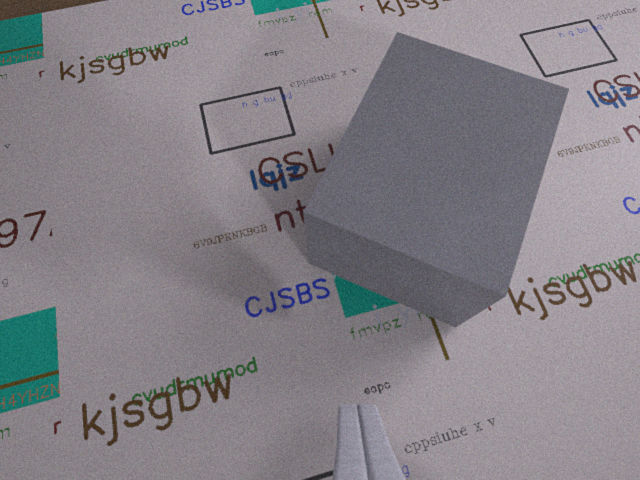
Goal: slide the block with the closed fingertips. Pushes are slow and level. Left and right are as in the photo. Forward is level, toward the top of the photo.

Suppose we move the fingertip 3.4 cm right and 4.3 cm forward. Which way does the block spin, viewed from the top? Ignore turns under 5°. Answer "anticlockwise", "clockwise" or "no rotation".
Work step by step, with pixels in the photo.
The push goes from (356, 414) to (462, 267).
In the photo, it goes mostly up.
The center of mass is at (427, 183). Projected to the push's height, it's at (430, 176).
The push's line passes right of the center of mass.
Pushing up, right of the center of mass, turns it counterclockwise.
Answer: anticlockwise

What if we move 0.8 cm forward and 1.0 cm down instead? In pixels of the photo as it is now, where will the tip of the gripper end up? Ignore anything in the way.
(353, 384)

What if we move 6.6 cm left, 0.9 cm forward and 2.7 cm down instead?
(158, 386)
